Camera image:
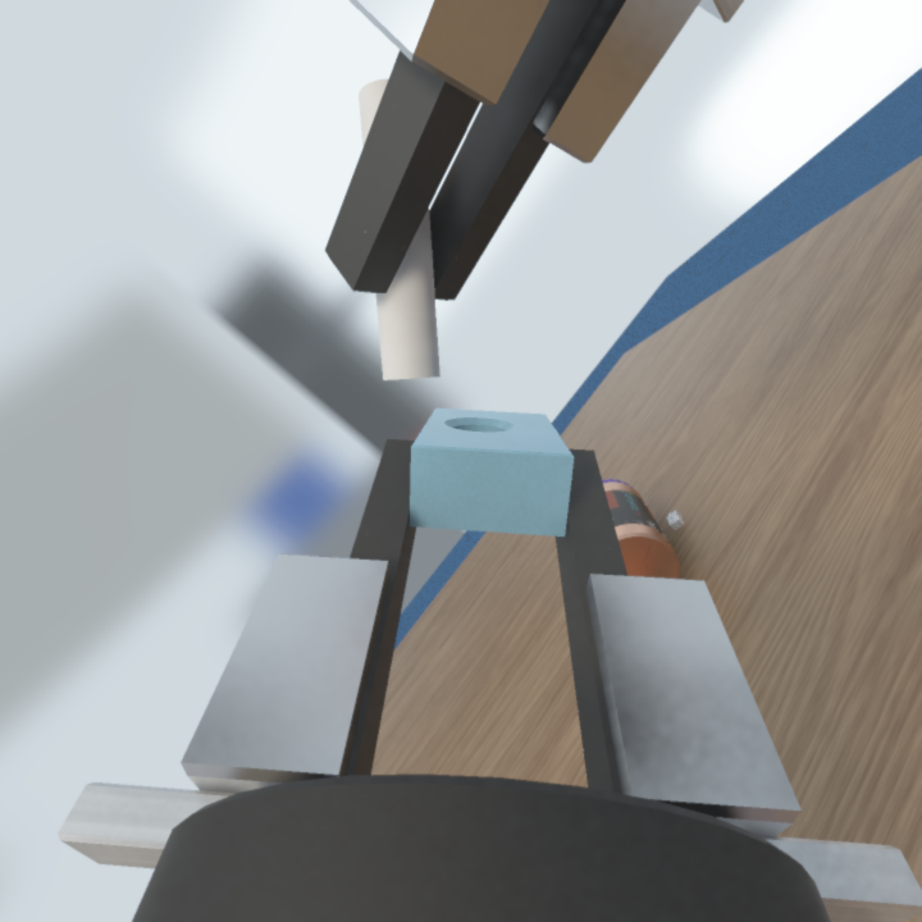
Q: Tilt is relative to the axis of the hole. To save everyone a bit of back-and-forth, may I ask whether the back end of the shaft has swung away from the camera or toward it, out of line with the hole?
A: Away
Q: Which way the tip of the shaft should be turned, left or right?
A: It should be turned to the left.
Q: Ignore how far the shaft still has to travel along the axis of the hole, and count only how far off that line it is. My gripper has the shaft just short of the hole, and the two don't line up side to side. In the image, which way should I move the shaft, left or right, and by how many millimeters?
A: Right, 17 mm
